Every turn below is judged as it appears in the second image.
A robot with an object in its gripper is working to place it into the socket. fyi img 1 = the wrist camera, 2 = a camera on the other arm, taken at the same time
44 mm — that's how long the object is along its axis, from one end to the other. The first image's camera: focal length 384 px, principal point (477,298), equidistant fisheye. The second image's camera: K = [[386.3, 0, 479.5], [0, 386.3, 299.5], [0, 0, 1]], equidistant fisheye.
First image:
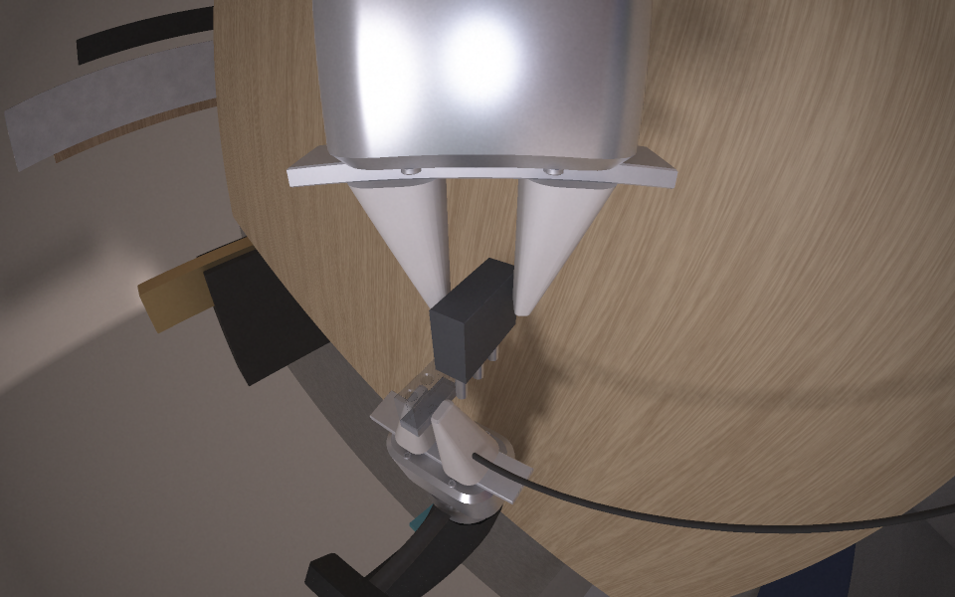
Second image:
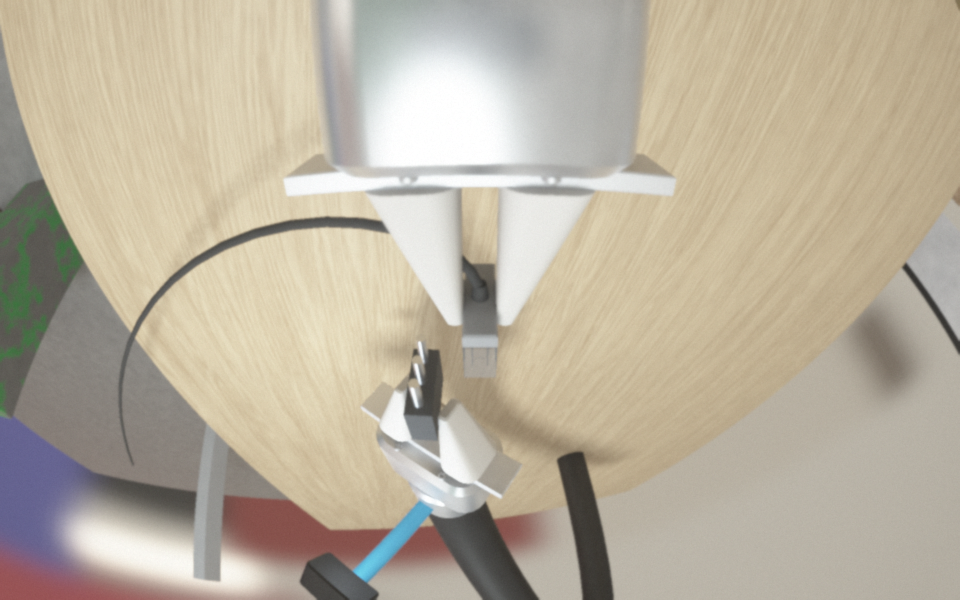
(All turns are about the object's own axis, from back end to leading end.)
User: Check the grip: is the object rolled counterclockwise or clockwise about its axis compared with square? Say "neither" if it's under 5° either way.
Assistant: Counterclockwise
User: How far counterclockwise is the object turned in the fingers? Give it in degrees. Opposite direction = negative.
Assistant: 31
